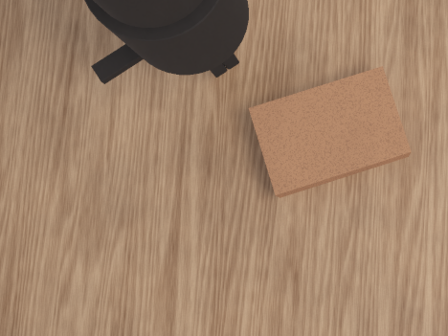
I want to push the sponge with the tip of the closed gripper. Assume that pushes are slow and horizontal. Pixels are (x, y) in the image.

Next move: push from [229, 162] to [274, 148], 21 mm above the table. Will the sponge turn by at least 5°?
No.
